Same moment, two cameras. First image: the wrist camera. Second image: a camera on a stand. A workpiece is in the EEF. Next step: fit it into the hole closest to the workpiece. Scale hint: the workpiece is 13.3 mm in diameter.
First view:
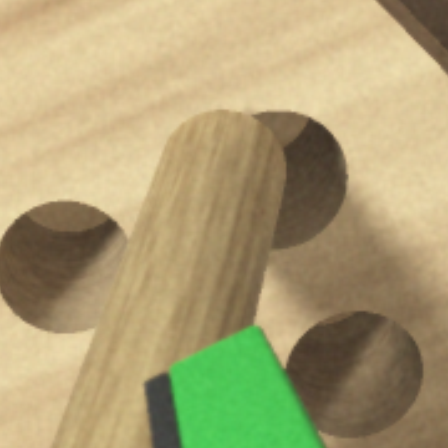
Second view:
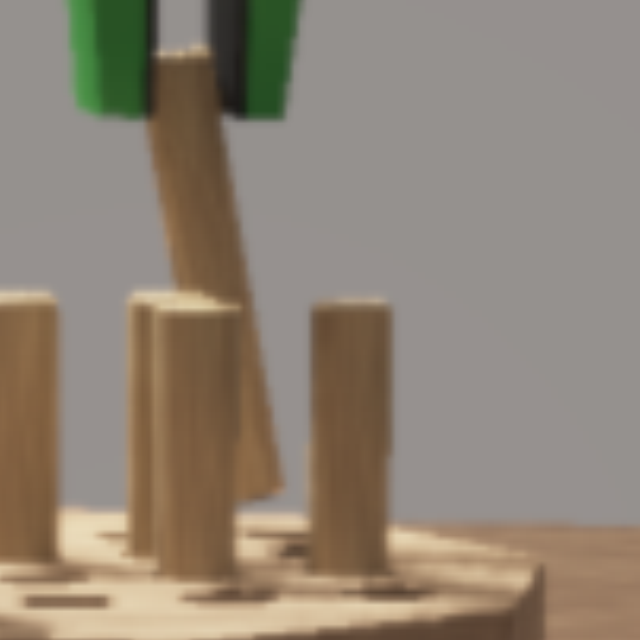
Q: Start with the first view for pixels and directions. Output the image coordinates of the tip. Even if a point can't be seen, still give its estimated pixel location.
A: (223, 167)
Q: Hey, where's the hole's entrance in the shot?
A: (275, 181)
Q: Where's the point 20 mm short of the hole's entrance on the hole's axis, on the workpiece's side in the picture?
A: (291, 241)
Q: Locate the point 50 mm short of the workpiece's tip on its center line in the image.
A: (157, 392)
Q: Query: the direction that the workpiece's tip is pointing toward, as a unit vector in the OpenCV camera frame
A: [0.20, -0.52, 0.83]
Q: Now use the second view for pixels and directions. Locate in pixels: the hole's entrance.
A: (278, 533)
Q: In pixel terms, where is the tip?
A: (248, 497)
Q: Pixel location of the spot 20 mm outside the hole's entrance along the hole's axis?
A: (279, 420)
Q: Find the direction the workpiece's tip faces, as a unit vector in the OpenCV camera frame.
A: [0.17, 0.96, 0.22]
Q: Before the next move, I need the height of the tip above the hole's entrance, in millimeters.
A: 5.8 mm
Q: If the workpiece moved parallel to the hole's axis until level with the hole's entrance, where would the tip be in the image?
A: (248, 529)
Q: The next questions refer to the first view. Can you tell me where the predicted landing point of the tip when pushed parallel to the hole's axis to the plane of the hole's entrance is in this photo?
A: (220, 151)
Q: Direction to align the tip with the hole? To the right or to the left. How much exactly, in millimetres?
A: Right, 5.0 mm
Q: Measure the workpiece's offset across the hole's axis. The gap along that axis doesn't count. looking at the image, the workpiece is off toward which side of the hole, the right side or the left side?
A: the left side
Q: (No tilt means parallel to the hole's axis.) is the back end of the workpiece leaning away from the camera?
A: yes
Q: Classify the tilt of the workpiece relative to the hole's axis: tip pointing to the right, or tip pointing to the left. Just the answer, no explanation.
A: Right
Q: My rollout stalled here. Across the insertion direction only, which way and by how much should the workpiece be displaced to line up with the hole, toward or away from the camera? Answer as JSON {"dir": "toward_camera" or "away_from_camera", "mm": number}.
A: {"dir": "away_from_camera", "mm": 4.8}
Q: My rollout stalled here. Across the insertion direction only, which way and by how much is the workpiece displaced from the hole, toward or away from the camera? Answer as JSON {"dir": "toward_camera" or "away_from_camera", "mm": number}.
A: {"dir": "toward_camera", "mm": 4.8}
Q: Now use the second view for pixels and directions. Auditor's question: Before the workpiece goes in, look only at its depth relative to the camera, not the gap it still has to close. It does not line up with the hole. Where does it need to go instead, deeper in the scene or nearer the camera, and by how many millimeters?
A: Nearer the camera, 4.4 mm
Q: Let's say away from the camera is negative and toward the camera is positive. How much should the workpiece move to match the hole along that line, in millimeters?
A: +4.4 mm
